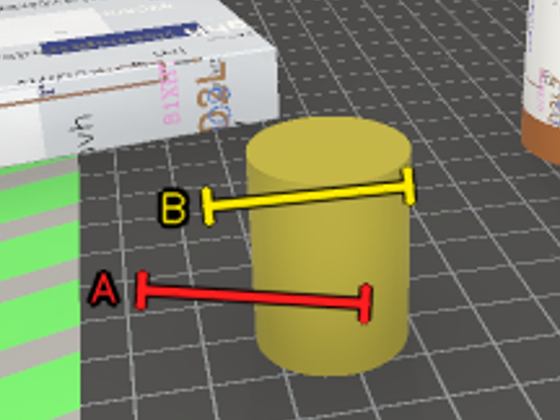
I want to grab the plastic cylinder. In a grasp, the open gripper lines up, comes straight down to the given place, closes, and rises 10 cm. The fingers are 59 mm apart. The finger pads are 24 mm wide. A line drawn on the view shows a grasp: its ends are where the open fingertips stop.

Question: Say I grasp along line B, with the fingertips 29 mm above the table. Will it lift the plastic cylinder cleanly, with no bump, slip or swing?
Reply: No
